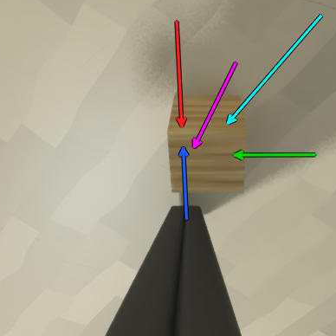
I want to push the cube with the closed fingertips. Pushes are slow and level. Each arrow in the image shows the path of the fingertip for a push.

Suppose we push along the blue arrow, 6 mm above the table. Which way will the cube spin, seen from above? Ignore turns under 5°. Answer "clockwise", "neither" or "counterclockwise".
clockwise
